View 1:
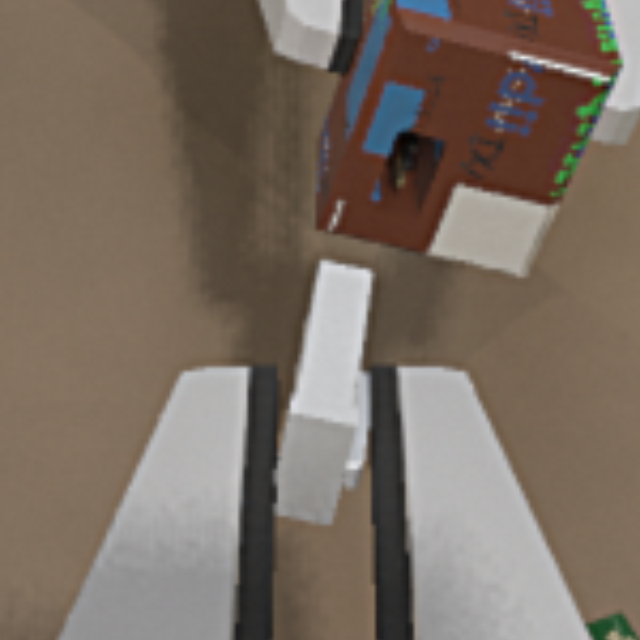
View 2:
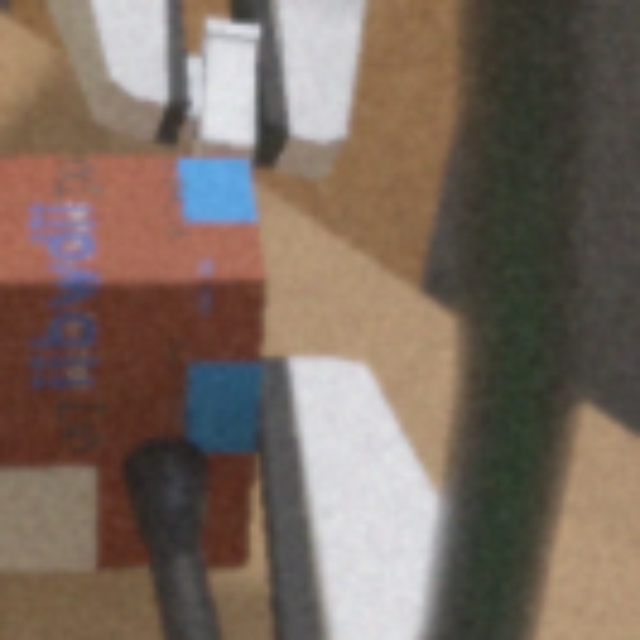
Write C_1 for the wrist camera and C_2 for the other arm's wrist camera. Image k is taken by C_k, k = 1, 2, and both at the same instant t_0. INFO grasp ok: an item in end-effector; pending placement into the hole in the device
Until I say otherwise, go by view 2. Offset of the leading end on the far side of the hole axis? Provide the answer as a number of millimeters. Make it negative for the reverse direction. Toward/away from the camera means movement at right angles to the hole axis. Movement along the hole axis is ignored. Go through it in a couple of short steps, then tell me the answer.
View 2: leading end at (220, 186), hole at (153, 326)
View 1: leading end at (337, 305), hole at (408, 175)
Let g be the gap along the axis, d the offset away from view 2's camera, and s the offset to the right in view 2
s ≈ 6.6 mm
In view 2 it looks 11.4 mm out along the axis: 0.62 g - 0.79 d + 0.03 s = 11.4
In view 1 it looks 10.4 mm out along the axis: 0.58 g + 0.72 d - 0.39 s = 10.4
Solving: g = 20.2 mm, d = 1.7 mm
Answer: 1.7

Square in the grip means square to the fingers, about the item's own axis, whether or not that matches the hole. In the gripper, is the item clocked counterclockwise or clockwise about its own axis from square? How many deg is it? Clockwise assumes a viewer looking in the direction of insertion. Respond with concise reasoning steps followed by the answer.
Across its leading end, its midline runs from (194, 182) to (246, 189)
Square in the fingers, that would run from (195, 178) to (245, 193)
So it's rolled about 10° clockwise
Answer: clockwise, 10°

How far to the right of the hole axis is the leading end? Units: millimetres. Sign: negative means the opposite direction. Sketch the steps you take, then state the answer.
Leading end at (220, 186), hole at (153, 326)
Gap along the axis ≈ 20.3 mm
Pushed straight in, it lands at (241, 334)
Its miss has a component of 86.8 px right
Scale that way ≈ 13.11 px/mm
Offset = 86.8 / 13.11 = 6.6 mm
Answer: 6.6

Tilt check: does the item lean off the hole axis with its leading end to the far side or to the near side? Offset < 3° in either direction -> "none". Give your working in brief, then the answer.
Leading end at (220, 186)
10 mm back along its center line: (223, 125)
If it were straight, that would be at (211, 124)
The difference has a component of 2.2 px to the far side
At about 9.38 px/mm, that's 2.2 / 9.38 = 0.2 mm
Its rear end leans asin(0.2 / 10) = 1° that way, so its leading end points to the near side
Answer: none

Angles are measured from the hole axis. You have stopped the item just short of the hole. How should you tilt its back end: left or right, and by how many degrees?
Left, 6°

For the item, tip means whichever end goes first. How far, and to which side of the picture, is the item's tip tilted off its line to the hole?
6° to the left

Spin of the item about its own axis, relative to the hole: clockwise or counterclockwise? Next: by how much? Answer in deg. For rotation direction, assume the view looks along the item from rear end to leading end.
counterclockwise, 6°
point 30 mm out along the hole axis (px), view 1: (423, 393)
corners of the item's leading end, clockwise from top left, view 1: (320, 257), (374, 269), (353, 350), (302, 340)
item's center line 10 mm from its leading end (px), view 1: (324, 383)
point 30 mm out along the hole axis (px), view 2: (136, 118)
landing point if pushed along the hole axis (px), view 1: (336, 165)

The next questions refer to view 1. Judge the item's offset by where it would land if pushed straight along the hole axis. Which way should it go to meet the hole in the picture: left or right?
Right
